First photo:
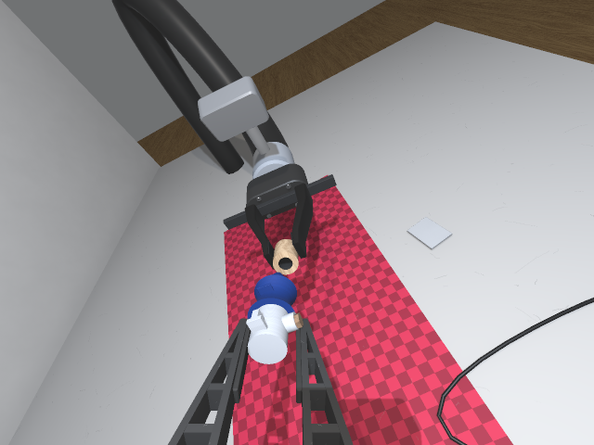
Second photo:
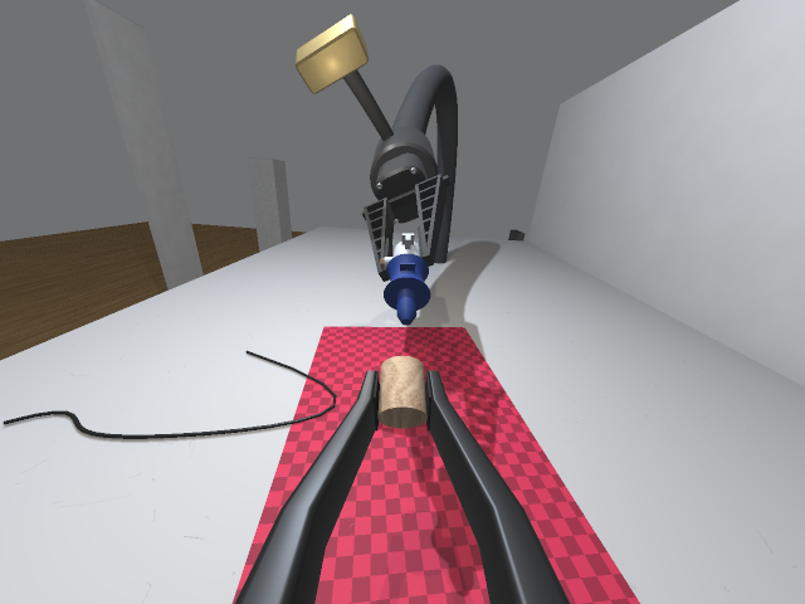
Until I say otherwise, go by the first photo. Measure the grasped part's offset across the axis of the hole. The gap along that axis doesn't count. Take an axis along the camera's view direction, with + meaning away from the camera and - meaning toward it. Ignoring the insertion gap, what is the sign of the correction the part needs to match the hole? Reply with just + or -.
+

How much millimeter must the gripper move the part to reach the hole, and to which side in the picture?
5 mm to the right

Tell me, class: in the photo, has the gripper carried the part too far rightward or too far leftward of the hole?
It has carried it too far leftward.
